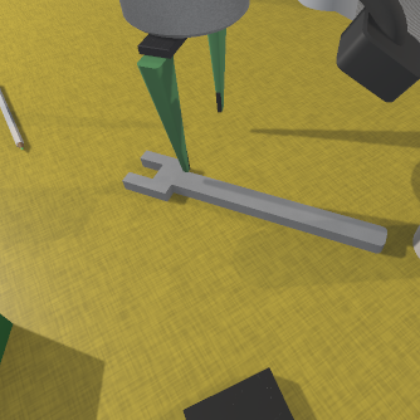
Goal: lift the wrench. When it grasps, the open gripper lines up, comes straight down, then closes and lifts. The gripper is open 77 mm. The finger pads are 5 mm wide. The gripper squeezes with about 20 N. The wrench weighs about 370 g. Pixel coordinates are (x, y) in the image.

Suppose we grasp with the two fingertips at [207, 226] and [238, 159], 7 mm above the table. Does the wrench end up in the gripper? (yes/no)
yes
